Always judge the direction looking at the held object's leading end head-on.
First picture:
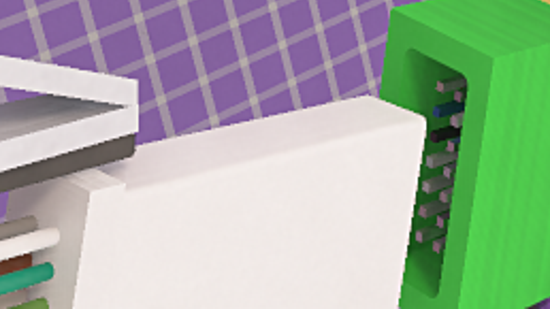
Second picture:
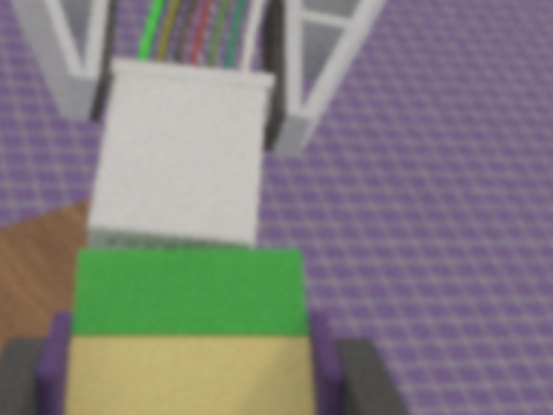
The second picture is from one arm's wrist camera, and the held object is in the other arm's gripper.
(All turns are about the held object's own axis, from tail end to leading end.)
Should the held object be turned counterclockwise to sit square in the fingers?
No
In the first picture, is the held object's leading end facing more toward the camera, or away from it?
Away
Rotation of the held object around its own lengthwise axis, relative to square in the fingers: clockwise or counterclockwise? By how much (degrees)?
9° counterclockwise
